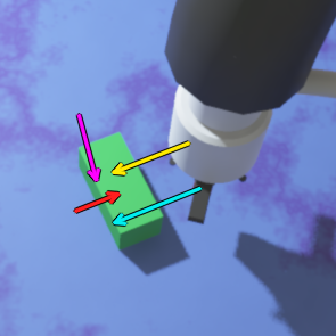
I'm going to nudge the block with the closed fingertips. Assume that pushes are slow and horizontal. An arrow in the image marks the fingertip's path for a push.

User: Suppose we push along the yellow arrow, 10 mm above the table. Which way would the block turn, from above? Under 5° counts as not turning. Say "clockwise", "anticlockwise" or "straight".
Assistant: anticlockwise
